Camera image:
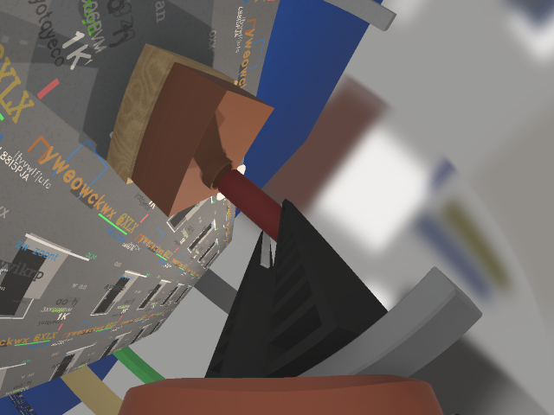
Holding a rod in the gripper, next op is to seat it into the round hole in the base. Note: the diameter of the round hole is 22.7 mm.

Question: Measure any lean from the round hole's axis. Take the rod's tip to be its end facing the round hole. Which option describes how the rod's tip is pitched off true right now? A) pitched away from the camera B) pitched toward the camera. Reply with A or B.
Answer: A
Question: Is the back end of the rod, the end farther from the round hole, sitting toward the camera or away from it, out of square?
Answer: Toward the camera
